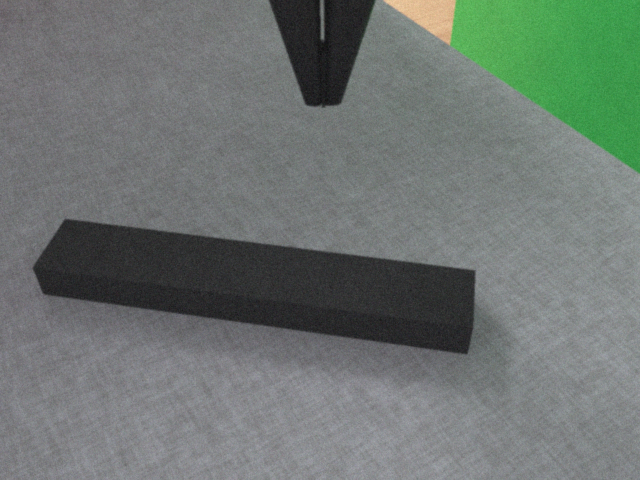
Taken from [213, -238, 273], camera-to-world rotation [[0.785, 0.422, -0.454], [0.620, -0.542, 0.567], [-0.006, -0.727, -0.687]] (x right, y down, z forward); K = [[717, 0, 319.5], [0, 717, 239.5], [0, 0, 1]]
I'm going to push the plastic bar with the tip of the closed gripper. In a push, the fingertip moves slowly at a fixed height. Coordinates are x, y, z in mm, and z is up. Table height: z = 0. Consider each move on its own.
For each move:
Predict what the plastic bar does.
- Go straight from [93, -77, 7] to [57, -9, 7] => It slides, and turns counterclockwise by about 30° (seen from above).
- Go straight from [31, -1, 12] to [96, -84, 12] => It slides, and turns clockwise by about 35° (seen from above).
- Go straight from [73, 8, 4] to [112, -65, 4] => It slides, and turns clockwise by about 30° (seen from above).
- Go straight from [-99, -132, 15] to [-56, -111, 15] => It slides along with almost no turn.
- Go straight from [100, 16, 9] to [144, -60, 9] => It slides, and turns clockwise by about 30° (seen from above).
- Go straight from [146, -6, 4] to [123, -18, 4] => It slides along with almost no turn.
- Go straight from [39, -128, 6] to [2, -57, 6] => It slides, and turns clockwise by about 25° (seen from above).
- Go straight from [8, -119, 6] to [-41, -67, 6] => It slides, and turns clockwise by about 30° (seen from above).
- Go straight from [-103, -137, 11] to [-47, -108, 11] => It slides along with almost no turn.
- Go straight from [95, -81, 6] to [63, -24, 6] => It slides, and turns counterclockwise by about 25° (seen from above).
